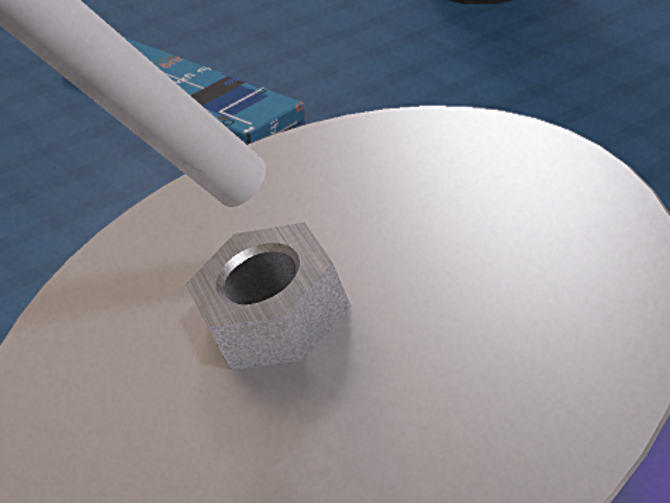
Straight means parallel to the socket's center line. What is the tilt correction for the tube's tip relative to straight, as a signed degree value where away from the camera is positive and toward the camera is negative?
-5.9°
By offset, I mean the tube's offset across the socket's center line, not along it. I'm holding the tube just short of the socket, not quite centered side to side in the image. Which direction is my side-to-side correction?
Leftward.
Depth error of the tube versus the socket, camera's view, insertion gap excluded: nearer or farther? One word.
farther
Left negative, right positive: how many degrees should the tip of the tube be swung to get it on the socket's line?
-20.6°
